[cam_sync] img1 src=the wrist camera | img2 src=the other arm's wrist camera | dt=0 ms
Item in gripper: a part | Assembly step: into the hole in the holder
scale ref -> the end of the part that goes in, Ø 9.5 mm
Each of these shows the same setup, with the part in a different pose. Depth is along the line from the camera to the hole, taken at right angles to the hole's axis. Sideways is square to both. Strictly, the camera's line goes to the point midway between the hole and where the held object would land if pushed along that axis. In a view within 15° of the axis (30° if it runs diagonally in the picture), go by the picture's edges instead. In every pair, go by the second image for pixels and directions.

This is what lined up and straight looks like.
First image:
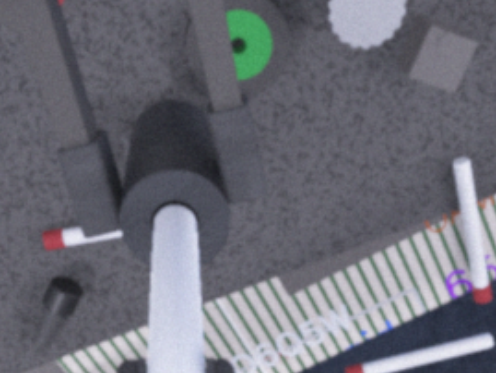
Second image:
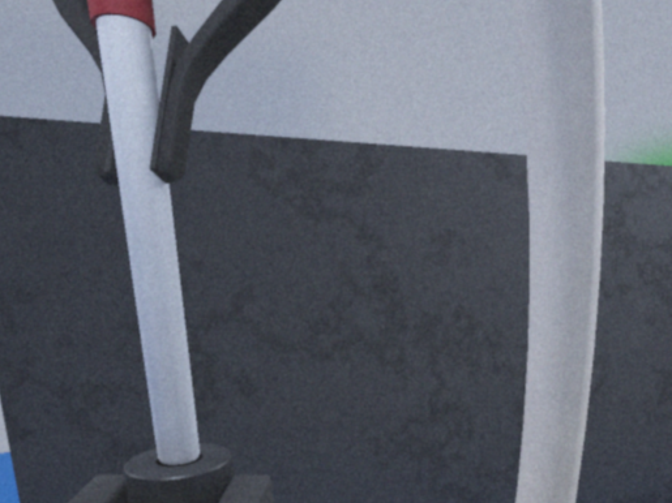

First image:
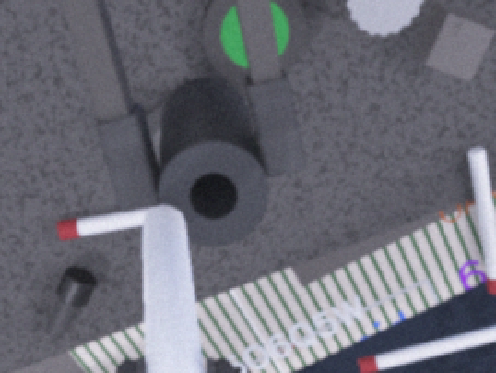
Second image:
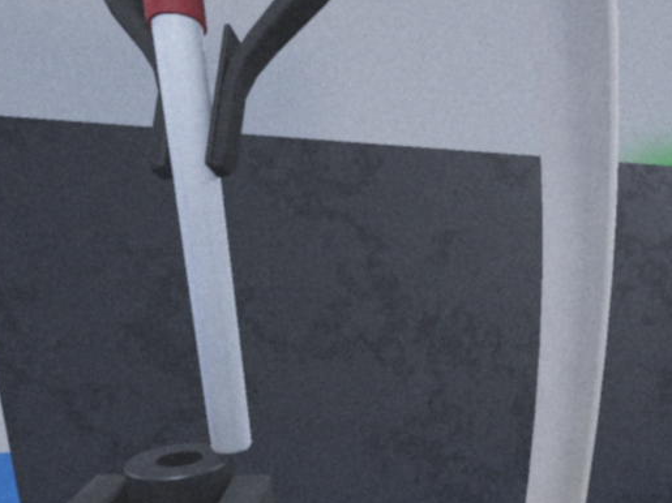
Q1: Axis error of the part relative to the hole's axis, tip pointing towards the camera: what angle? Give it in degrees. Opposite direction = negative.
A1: +1

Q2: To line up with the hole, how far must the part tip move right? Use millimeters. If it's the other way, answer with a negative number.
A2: -12.5
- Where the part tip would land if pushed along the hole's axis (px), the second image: x=232, y=454

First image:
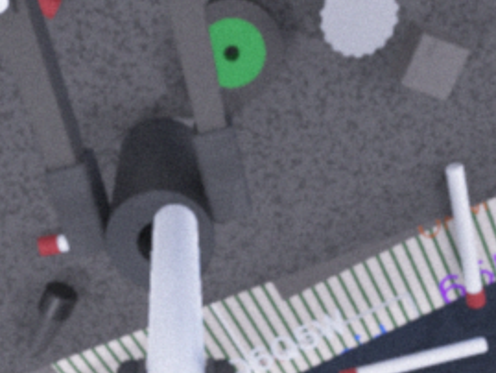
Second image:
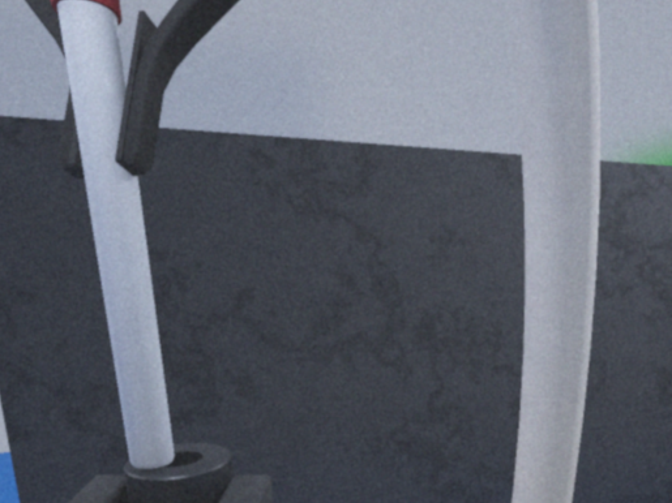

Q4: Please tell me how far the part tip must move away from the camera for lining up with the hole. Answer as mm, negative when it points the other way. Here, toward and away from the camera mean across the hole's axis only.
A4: +1.8

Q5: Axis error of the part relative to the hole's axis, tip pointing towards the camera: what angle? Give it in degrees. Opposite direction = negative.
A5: 0

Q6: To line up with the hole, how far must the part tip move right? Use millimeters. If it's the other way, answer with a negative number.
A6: +5.9
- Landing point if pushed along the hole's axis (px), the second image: x=153, y=464
